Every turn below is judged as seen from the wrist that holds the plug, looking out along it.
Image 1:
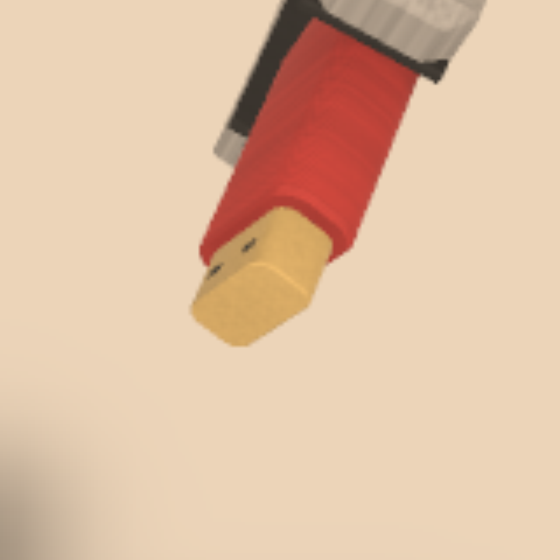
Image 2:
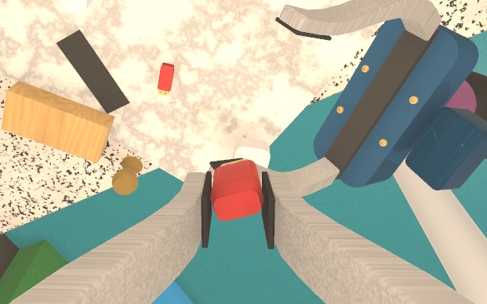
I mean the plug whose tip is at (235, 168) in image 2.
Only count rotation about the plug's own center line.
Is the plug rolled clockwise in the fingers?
No
